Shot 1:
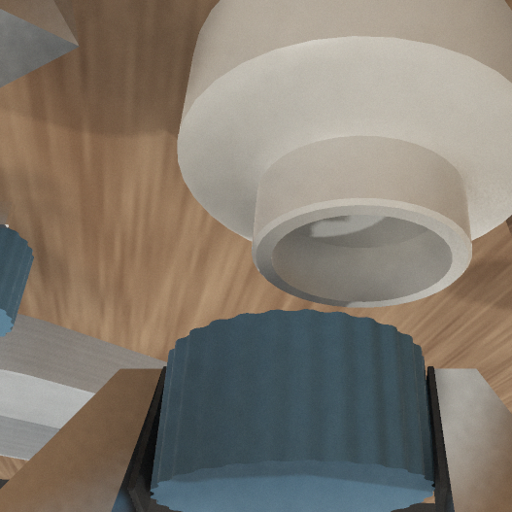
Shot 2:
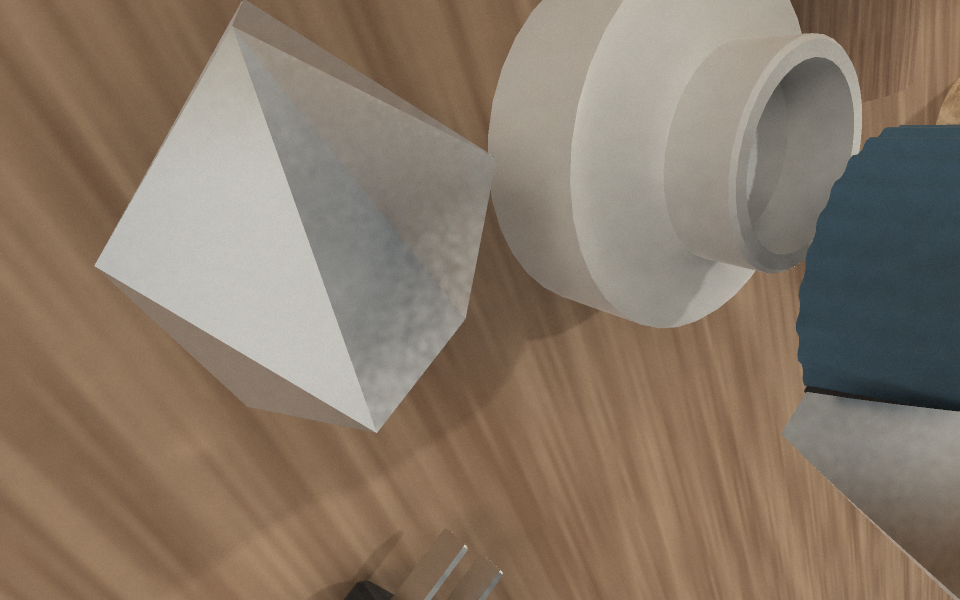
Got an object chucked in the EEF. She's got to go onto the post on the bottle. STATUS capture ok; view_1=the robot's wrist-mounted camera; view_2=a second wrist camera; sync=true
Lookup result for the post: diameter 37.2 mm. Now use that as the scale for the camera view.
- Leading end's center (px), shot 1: (297, 365)
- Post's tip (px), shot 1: (361, 263)
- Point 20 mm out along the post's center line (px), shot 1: (362, 378)
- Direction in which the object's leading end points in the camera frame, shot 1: [-0.03, -0.83, 0.55]
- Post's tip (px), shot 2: (803, 159)
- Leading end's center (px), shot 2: (876, 276)
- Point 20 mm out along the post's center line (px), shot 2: (946, 172)
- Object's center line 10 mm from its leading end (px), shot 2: (952, 288)
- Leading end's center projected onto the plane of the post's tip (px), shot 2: (787, 257)
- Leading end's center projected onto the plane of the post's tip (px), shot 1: (301, 293)

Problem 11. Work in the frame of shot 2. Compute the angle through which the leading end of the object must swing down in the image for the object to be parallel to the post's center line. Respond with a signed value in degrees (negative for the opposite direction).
-3

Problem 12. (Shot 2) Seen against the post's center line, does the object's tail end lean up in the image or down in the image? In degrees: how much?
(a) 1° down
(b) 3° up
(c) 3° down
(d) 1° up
b

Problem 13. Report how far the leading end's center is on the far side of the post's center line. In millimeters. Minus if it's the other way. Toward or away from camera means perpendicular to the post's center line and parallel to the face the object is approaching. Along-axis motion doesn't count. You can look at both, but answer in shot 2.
3

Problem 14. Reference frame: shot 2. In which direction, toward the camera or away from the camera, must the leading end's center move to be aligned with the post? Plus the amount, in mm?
Toward, 3 mm

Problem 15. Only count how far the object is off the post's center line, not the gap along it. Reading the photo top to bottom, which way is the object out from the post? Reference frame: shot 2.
Toward the bottom

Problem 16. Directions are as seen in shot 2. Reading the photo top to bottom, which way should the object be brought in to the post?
Toward the top

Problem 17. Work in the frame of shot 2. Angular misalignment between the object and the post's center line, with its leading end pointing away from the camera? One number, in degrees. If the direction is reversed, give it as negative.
0

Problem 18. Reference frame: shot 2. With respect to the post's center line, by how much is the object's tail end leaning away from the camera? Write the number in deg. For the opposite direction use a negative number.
0

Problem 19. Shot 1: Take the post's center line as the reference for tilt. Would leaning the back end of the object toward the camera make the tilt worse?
Yes

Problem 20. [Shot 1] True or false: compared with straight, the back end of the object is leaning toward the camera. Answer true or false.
true
